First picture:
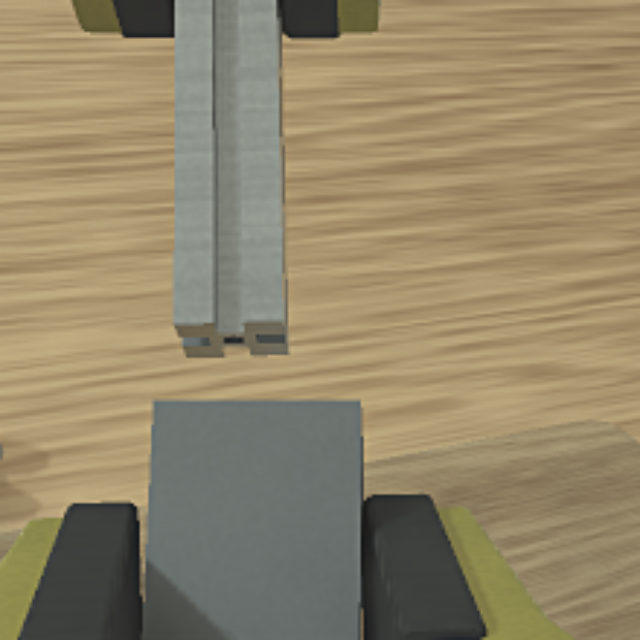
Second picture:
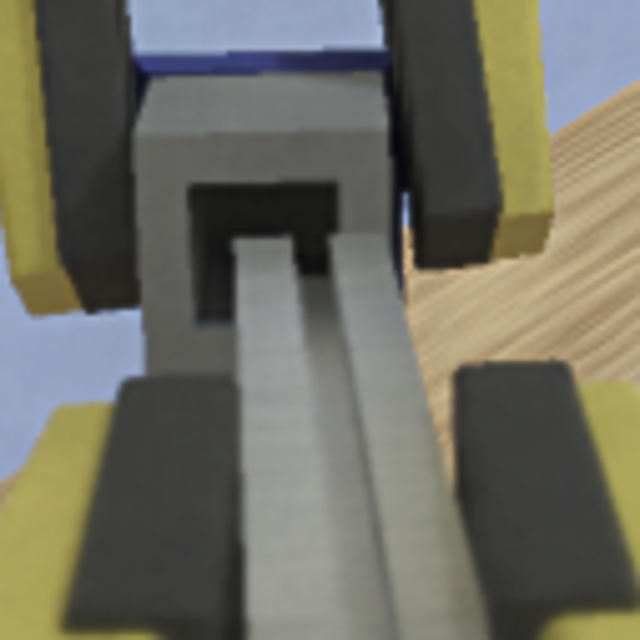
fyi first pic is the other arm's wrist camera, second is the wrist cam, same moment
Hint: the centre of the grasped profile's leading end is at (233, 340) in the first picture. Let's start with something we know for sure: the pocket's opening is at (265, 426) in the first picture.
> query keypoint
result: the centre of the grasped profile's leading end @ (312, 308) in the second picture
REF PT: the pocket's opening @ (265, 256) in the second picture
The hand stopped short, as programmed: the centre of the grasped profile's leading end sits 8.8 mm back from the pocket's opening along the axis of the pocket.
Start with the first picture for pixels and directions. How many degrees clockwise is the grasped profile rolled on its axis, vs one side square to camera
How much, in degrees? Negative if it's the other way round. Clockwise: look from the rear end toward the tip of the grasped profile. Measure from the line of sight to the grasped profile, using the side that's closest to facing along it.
5
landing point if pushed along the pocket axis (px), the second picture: (312, 273)
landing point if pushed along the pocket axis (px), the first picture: (230, 430)
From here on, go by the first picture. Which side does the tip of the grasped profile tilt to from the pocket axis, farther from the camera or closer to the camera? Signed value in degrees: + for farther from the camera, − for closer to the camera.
0
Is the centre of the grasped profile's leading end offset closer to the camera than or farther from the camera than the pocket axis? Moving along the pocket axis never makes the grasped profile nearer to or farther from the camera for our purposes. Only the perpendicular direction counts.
farther
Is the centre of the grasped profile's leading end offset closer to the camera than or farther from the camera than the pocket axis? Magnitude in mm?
1.7 mm farther
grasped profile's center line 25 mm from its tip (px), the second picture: (329, 430)
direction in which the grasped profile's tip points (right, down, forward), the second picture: [-0.08, -0.24, 0.97]
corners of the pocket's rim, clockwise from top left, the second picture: (186, 184), (338, 179), (342, 326), (192, 331)
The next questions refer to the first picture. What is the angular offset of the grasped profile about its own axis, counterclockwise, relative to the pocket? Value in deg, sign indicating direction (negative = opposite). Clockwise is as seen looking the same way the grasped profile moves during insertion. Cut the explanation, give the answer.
0
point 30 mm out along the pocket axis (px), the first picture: (272, 129)
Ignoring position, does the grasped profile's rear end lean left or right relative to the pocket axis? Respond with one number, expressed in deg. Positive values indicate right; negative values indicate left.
-2
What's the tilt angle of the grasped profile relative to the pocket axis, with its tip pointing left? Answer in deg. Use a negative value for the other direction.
-2
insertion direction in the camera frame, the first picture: [-0.01, 0.96, -0.29]
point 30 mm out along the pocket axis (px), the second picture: (255, 388)
